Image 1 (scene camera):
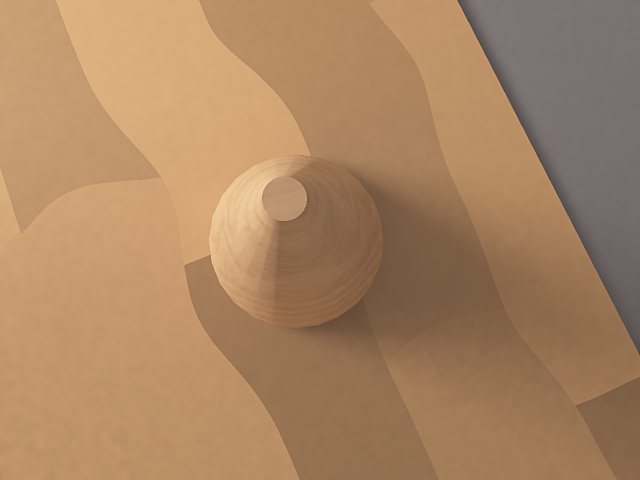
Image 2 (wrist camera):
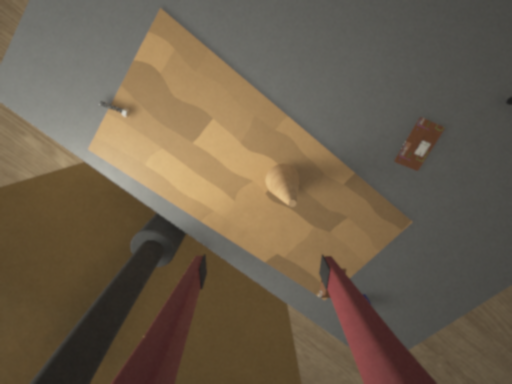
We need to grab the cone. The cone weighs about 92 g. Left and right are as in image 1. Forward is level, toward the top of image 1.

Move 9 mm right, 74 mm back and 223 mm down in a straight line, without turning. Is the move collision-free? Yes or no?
Yes
